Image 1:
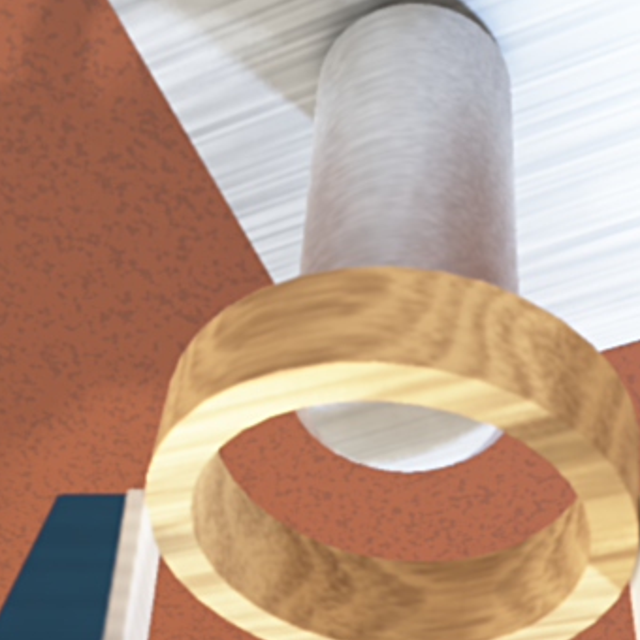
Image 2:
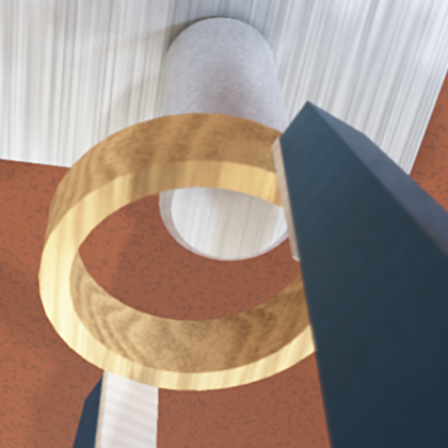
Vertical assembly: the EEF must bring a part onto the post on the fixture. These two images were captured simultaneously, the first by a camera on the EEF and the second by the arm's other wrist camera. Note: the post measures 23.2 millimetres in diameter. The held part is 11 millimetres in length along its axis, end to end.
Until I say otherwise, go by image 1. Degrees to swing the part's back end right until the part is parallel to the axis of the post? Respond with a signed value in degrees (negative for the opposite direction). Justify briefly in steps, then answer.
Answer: Leading end at (401, 445)
10 mm back along its center line: (389, 534)
If it were straight, that would be at (398, 530)
The difference has a component of 8.5 px left
At about 11.79 px/mm, that's 8.5 / 11.79 = 0.7 mm
Its back end leans asin(0.7 / 10) = 4° that way, so its leading end points right
=> 4

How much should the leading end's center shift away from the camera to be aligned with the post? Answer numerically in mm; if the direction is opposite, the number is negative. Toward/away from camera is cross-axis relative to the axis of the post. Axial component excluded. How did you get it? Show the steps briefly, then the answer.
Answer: Image 1: leading end at (401, 445), post at (405, 402)
Image 2: leading end at (195, 238), post at (232, 208)
Let g be the gap along the axis, d the offset away from image 1's camera, and s the offset to the right in image 1
s ≈ -0.3 mm
In image 1 it looks 3.8 mm out along the axis: 0.69 g + 0.73 d = 3.8
In image 2 it looks -5.6 mm across the axis (right is positive): 0.78 d + 0.62 s = -5.6
Solving: g = 12.9 mm, d = -6.9 mm
=> 6.9

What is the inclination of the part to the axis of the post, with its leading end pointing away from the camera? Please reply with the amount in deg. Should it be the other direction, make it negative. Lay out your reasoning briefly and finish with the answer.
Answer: If it were straight, the part would be seen about 45° from end-on
It's seen about 49° from end-on
Its back end leans 49 - 45 = 4° away from the camera, so its leading end points towards the camera
=> -4

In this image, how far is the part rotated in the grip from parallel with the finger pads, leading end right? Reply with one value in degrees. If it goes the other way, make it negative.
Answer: 5
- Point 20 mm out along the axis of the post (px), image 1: (400, 557)
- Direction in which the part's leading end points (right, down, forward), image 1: [0.10, -0.83, 0.54]
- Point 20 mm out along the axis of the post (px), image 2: (240, 288)
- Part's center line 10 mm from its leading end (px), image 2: (197, 287)
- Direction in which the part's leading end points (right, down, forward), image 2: [-0.02, -0.66, 0.75]
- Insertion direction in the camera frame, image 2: [0.00, -0.59, 0.81]
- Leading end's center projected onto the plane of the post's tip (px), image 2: (194, 190)
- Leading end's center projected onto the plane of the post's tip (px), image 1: (404, 347)
